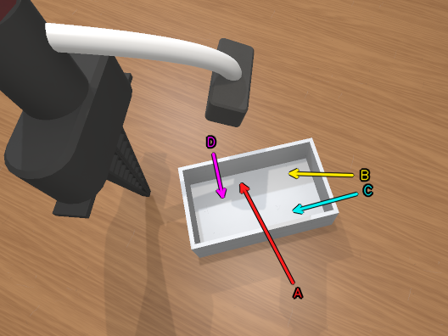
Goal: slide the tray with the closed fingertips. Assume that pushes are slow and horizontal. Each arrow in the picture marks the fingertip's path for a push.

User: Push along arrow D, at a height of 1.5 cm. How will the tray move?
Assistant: It slides, and turns counterclockwise by about 20° (seen from above).
